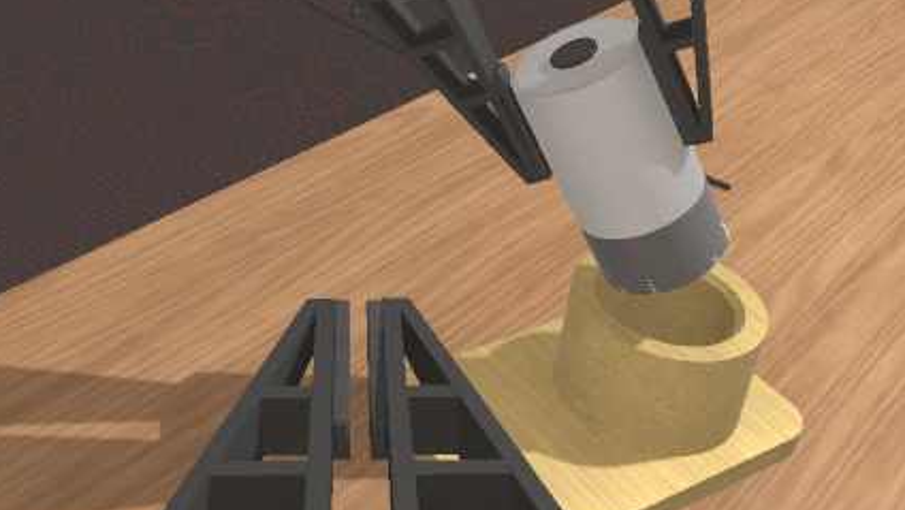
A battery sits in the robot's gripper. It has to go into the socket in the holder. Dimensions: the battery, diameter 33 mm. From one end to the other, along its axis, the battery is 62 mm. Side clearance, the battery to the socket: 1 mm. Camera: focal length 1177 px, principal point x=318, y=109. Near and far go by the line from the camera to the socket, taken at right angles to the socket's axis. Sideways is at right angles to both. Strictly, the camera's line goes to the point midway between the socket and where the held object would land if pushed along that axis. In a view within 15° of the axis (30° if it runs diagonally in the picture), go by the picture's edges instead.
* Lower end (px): x=663, y=251
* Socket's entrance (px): x=668, y=297
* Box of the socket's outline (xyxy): [601, 258, 737, 341]
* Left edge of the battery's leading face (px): x=603, y=257
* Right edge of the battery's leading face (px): x=728, y=243
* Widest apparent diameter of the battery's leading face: 132 px
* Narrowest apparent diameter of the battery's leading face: 78 px
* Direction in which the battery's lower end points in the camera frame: [0.46, 0.80, 0.39]
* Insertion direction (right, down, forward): [-0.07, 0.88, 0.48]
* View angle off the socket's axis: 56°
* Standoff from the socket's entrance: 16.2 mm
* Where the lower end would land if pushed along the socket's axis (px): x=651, y=301

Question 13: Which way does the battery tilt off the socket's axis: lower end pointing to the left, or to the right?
Right

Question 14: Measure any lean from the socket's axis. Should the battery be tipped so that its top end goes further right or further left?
right

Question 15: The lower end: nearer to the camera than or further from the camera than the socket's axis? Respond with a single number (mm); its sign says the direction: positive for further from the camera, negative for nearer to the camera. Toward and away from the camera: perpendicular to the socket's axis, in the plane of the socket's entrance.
-3.9

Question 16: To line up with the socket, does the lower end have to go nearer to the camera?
No
